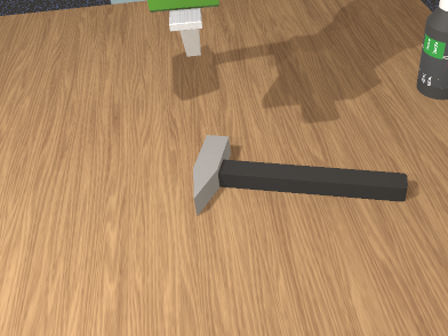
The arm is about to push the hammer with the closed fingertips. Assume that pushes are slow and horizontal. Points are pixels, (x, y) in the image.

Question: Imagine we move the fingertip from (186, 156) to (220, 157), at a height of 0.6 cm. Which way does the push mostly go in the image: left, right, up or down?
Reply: right

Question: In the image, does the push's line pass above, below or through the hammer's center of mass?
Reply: Above it

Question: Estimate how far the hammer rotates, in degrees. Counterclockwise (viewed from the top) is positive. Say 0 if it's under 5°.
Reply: -23
